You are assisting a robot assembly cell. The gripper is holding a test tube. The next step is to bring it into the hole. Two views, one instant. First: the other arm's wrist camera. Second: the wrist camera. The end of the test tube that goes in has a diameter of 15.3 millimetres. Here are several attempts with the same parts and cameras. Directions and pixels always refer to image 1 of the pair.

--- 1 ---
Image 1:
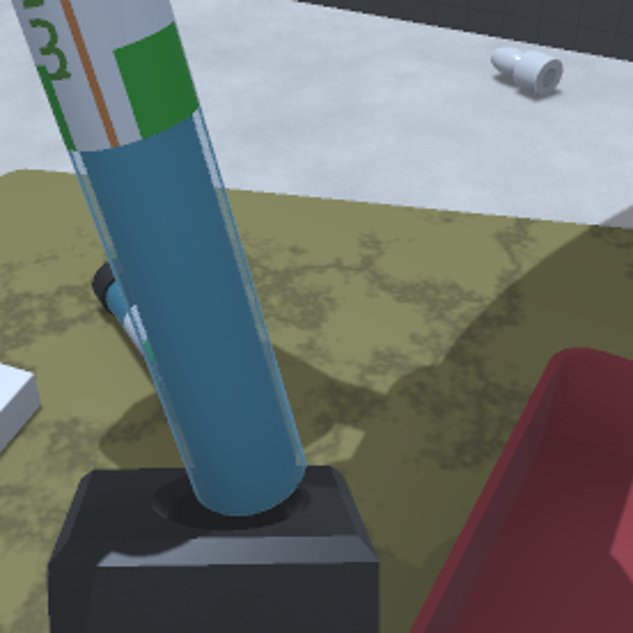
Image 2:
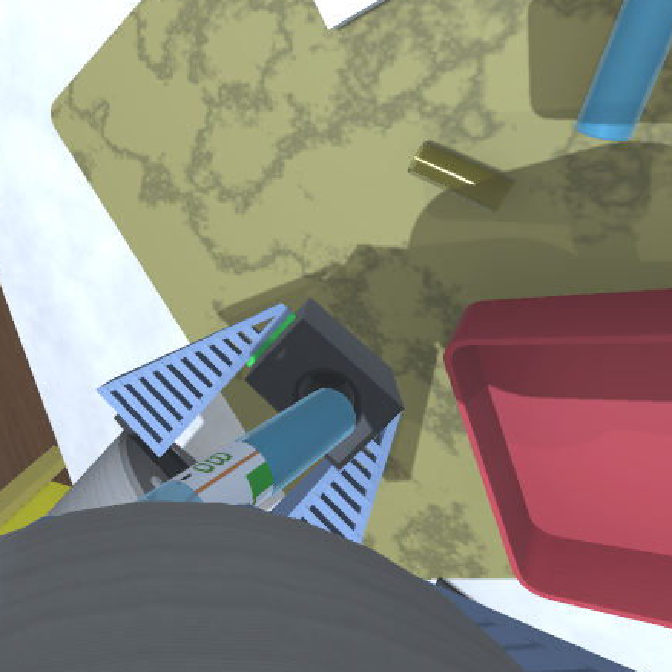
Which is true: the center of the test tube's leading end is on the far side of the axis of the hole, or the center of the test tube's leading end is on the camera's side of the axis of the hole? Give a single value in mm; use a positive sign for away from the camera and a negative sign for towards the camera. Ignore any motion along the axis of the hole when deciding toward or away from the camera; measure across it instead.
-0.5

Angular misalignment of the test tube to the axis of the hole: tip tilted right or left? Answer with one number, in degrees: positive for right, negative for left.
15

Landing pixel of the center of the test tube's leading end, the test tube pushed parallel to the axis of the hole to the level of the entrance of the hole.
[251, 499]

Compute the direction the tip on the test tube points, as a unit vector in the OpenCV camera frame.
[0.28, 0.86, 0.42]

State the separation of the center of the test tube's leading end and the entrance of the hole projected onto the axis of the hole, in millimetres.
2.9 mm

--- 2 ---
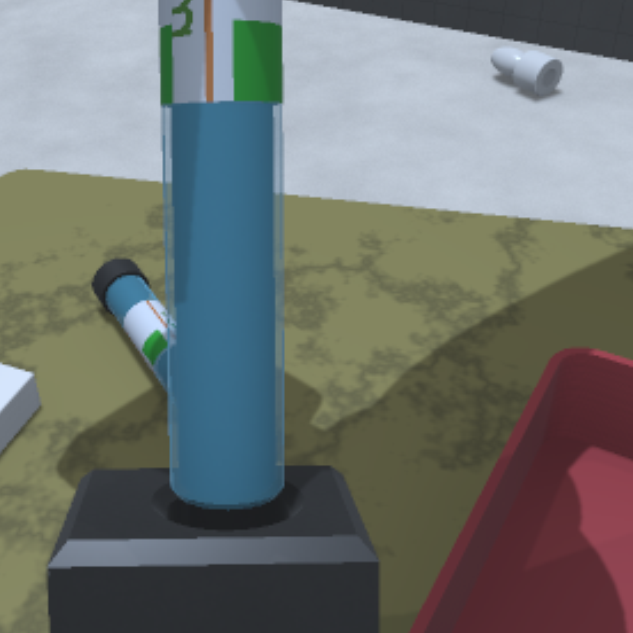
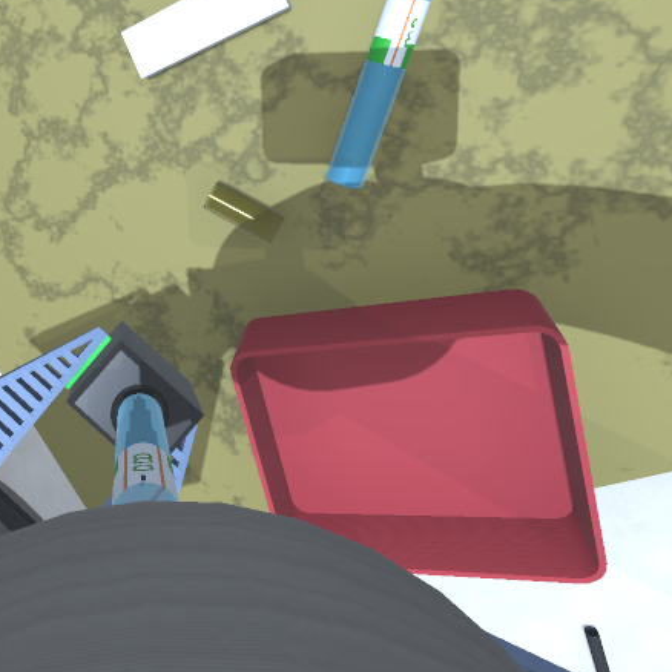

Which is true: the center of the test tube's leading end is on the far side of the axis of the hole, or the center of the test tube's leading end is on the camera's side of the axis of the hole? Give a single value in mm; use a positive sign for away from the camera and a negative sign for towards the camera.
0.0

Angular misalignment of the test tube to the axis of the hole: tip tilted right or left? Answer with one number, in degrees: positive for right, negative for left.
0

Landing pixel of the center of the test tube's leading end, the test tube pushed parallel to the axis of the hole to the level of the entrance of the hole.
[227, 498]

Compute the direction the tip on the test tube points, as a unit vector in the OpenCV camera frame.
[0.02, 0.99, 0.14]

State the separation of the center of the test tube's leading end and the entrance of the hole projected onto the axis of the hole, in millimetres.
1.3 mm

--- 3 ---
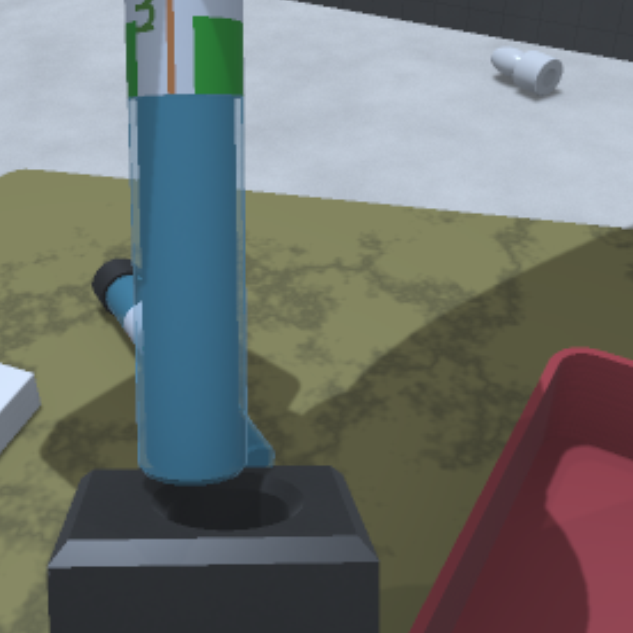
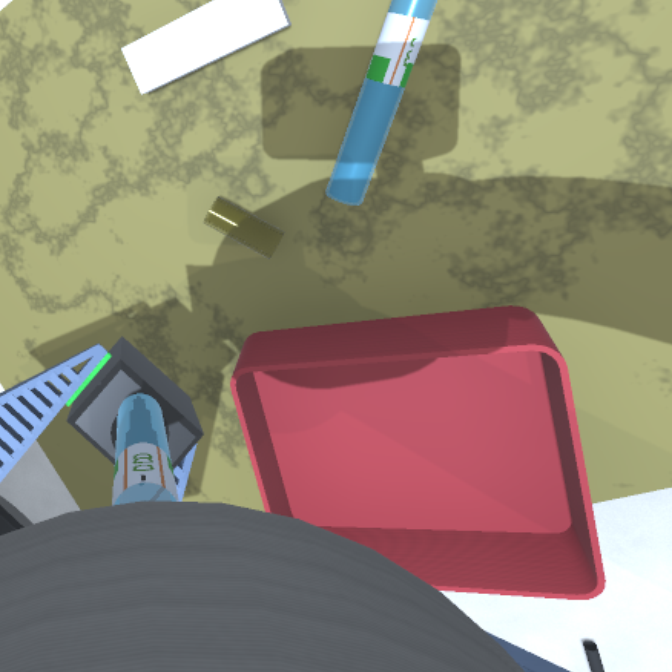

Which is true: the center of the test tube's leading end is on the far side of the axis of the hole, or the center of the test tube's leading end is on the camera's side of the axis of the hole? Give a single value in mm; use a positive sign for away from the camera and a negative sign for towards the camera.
5.2

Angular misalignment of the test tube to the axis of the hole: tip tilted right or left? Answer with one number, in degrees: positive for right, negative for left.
0

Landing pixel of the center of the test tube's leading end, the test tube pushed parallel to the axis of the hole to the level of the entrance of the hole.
[193, 484]

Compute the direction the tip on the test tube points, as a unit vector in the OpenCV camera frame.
[0.02, 0.99, 0.14]

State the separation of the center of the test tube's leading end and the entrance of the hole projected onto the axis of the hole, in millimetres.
2.5 mm

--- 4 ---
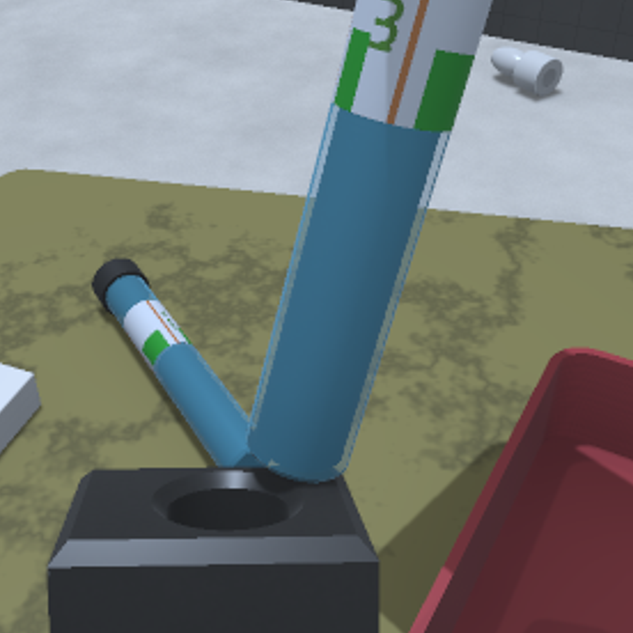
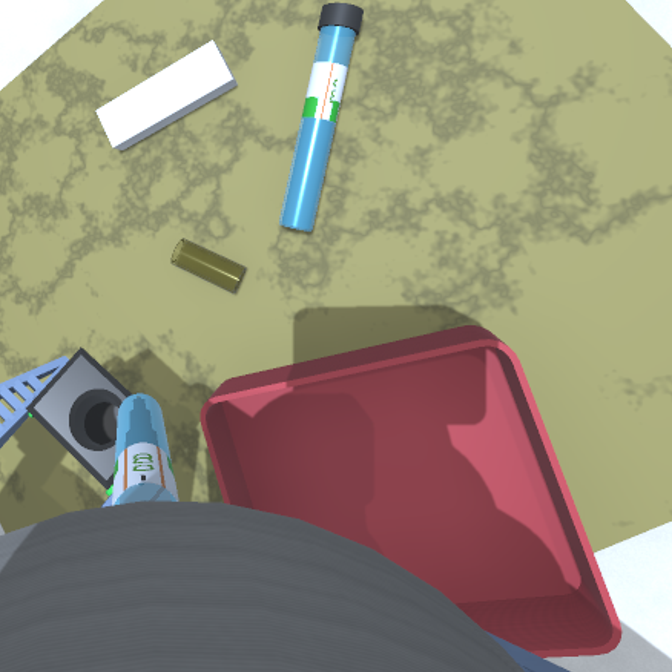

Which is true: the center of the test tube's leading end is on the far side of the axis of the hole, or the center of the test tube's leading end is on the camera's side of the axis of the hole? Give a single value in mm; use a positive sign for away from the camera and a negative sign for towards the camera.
11.2

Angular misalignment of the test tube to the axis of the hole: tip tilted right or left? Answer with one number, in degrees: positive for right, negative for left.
-13

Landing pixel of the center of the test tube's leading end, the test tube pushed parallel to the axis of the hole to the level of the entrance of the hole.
[295, 469]

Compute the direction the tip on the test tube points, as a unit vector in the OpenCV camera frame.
[-0.20, 0.91, 0.36]

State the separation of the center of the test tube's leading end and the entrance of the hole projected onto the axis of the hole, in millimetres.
2.3 mm

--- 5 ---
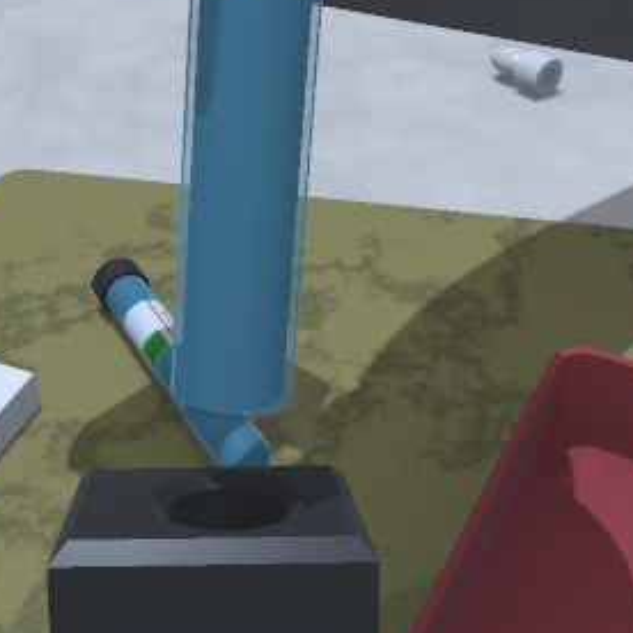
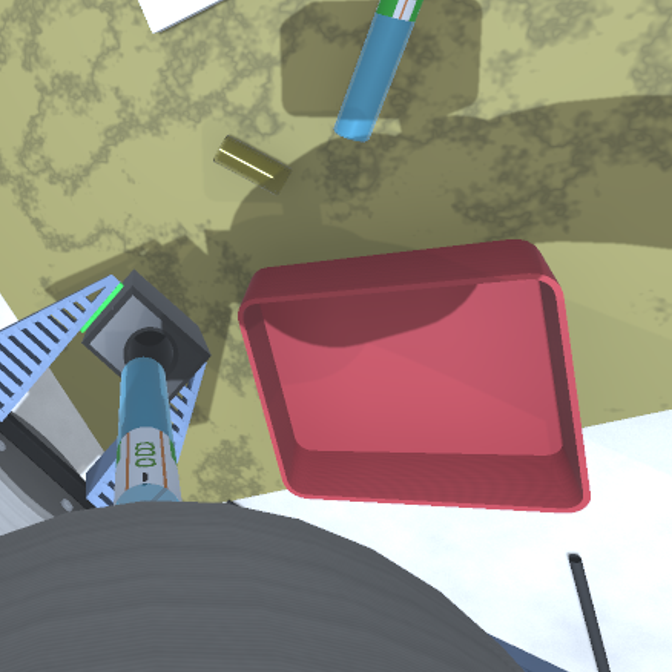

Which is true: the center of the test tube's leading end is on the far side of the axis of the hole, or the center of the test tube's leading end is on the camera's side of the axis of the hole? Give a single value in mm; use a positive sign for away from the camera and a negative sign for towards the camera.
-4.8

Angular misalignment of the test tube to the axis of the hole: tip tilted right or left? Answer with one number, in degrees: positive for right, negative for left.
-4

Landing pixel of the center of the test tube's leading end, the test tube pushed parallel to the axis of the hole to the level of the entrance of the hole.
[232, 512]

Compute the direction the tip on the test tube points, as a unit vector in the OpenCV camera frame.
[-0.05, 0.98, 0.20]

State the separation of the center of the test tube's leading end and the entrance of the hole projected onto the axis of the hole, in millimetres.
14.9 mm

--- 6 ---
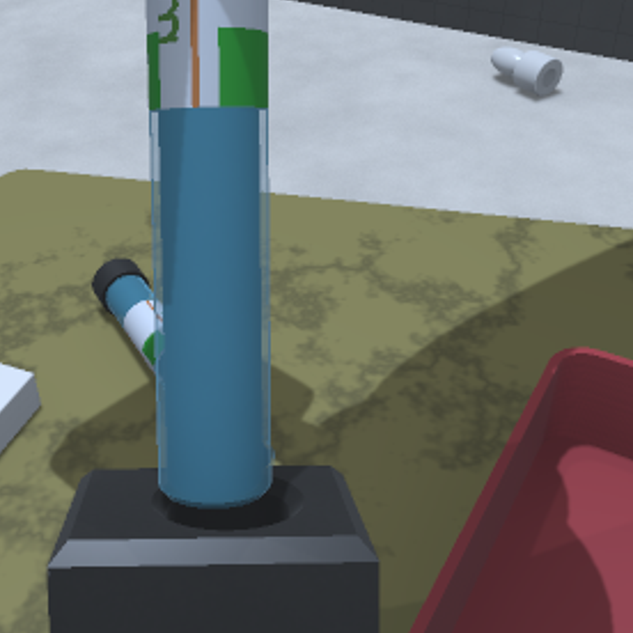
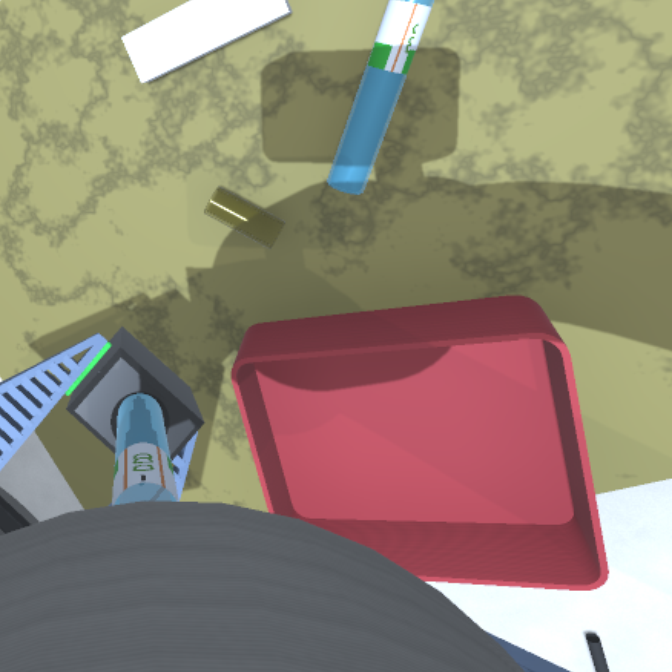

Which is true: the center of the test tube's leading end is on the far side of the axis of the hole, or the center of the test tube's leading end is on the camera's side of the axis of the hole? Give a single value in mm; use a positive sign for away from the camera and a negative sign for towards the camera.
1.7

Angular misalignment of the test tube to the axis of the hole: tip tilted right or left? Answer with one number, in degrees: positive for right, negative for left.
0

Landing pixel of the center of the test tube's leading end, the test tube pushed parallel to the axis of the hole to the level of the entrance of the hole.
[215, 493]

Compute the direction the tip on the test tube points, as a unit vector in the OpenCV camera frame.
[0.02, 0.99, 0.14]

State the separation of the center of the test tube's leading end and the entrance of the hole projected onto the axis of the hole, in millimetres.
0.8 mm
